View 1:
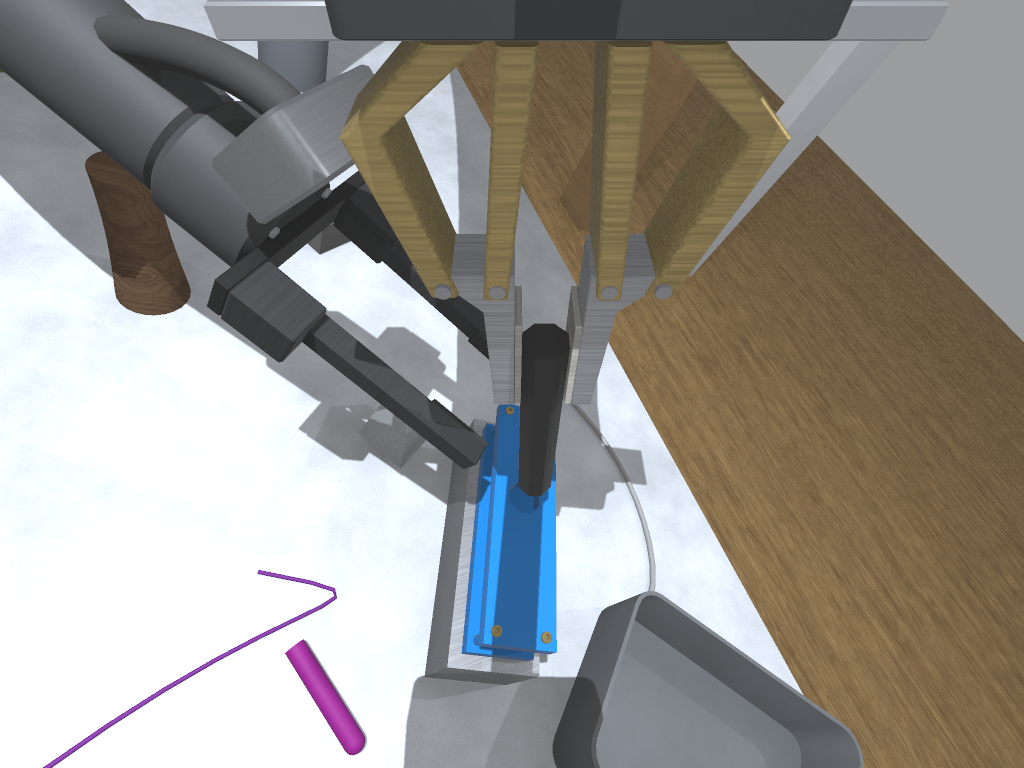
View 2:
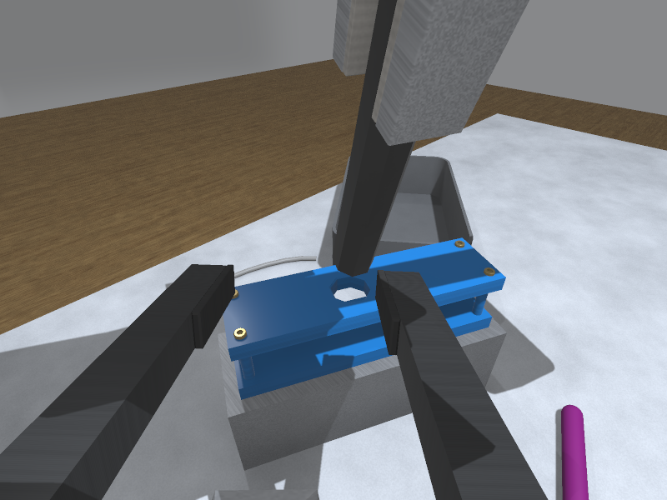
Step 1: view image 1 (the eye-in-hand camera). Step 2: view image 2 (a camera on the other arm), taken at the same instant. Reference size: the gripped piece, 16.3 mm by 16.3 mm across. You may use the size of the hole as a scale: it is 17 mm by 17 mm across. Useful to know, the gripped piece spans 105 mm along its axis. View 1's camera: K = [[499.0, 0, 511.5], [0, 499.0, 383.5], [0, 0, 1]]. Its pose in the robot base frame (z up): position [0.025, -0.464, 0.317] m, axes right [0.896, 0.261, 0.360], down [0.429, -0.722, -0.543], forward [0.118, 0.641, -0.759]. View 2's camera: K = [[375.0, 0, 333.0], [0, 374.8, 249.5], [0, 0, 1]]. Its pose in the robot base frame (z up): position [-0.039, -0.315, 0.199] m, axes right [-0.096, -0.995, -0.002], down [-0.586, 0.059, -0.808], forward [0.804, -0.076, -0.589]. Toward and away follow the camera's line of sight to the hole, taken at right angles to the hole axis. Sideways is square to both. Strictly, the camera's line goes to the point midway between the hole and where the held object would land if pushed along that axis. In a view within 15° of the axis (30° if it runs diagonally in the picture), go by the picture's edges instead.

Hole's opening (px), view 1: (524, 496)
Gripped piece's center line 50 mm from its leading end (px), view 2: (375, 174)

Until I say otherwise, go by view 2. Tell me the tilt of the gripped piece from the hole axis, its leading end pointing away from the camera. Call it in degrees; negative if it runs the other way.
20

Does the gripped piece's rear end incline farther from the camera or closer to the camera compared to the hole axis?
Closer
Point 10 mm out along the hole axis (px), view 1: (532, 489)
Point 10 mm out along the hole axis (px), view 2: (350, 271)
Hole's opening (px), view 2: (350, 288)
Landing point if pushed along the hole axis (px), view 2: (351, 291)
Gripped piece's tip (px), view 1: (534, 480)
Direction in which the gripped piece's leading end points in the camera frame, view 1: [0.00, 0.61, 0.79]

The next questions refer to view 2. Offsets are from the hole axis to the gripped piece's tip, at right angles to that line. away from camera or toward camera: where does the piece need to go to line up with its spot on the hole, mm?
away from camera, 2.6 mm

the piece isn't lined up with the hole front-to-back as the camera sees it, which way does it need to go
back, away from the camera
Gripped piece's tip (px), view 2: (352, 258)
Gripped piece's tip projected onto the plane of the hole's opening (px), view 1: (520, 494)
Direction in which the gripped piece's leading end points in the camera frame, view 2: [-0.10, 0.55, 0.83]

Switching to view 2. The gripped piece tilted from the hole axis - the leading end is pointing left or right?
Left

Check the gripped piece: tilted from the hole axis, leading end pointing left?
Yes
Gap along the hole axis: 19.0 mm
